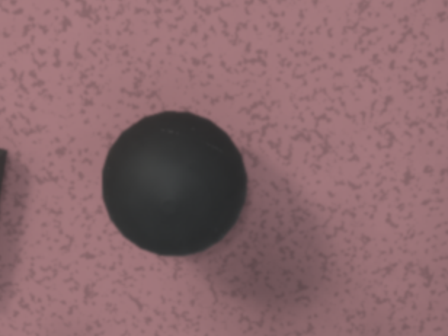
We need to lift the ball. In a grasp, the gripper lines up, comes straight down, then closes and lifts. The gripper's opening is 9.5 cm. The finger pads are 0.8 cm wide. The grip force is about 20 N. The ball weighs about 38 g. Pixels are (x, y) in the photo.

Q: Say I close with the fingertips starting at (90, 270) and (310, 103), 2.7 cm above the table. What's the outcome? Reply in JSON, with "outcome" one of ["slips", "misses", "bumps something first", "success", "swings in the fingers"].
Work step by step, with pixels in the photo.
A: Way in: clear.
The fingers overlap it by 2.2 cm from their tips.
Width at the pads: 4.8 cm
Once gripped, the pads press on it about 10° from head-on.
Weight: about 38 g
Center of mass: (174, 184), 0.6 cm horizontally from the middle of where it's gripped
The pads can hold that.
Answer: {"outcome": "success"}
